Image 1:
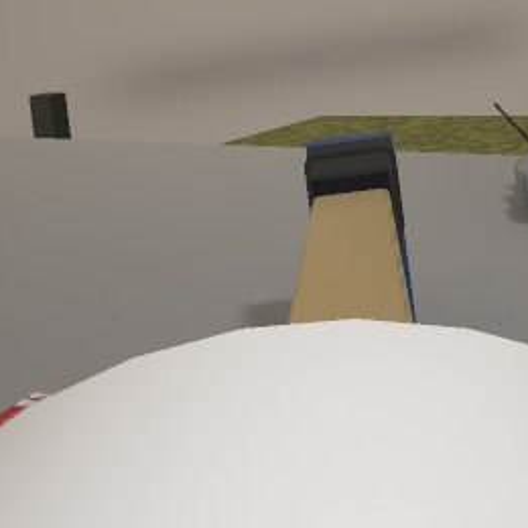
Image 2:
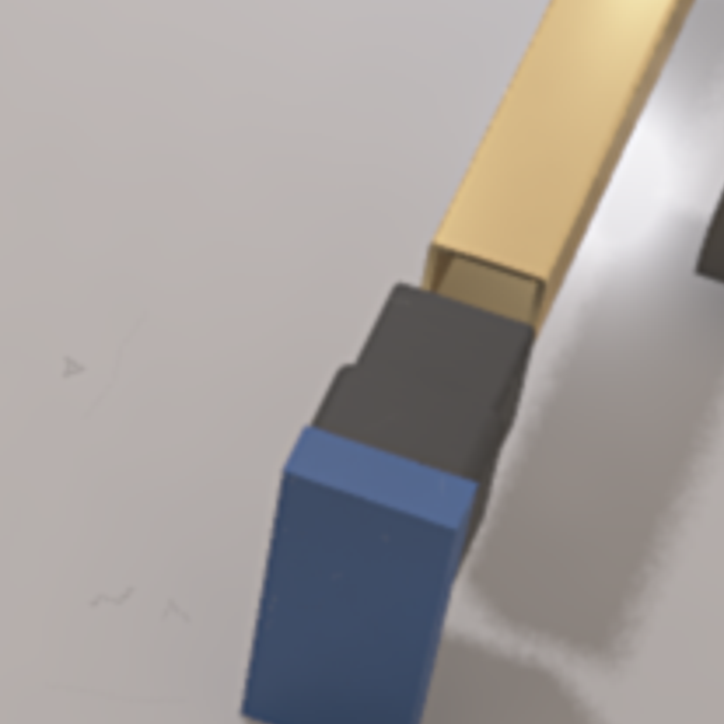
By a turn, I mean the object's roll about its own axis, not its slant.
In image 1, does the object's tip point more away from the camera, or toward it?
away

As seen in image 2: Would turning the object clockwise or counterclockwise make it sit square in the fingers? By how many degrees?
counterclockwise, 7 deg

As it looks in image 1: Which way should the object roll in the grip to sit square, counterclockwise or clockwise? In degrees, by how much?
clockwise, 7 deg
